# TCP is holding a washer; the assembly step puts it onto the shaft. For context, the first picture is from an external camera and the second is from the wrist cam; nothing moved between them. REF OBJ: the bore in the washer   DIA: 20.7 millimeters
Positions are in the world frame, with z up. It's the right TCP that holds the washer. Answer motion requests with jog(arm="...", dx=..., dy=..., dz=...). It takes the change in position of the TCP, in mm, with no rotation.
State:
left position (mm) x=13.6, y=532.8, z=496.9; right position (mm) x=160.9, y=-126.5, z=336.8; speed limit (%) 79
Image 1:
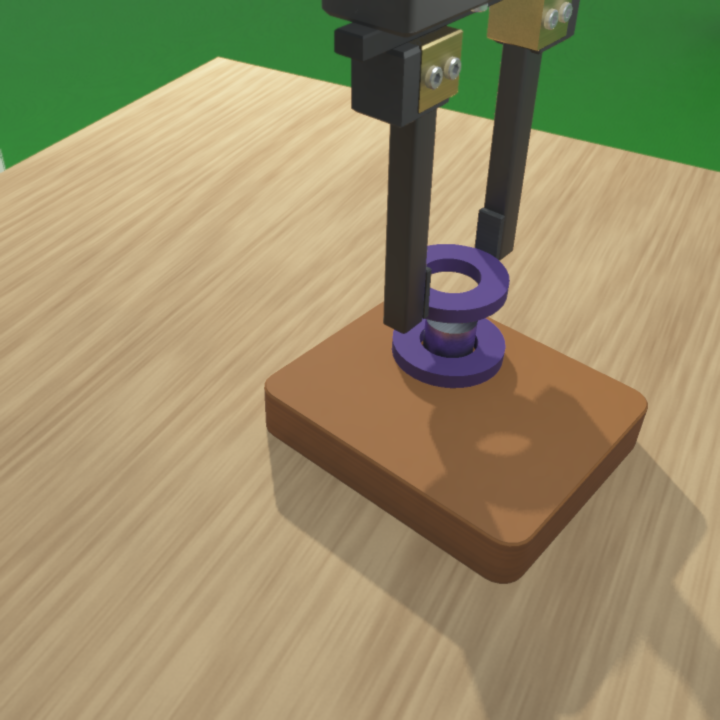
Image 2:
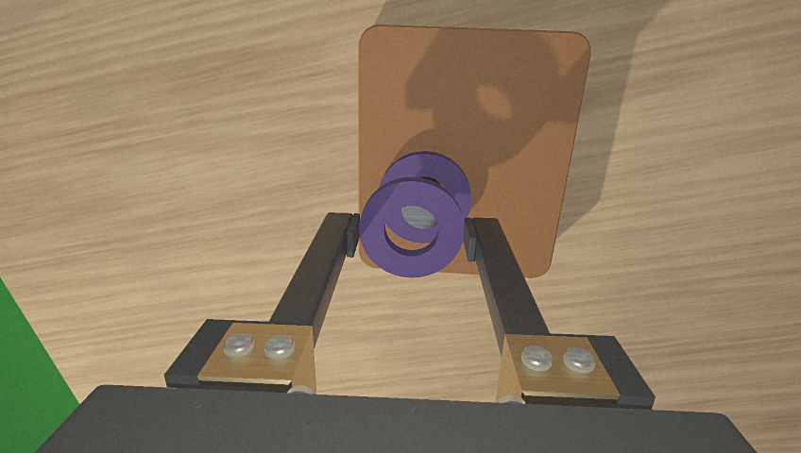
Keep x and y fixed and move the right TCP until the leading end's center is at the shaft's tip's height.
jog(arm="right", dx=0.0, dy=0.0, dz=-7.7)
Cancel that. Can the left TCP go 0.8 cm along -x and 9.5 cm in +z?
jog(arm="left", dx=-8.0, dy=0.0, dz=95.0)
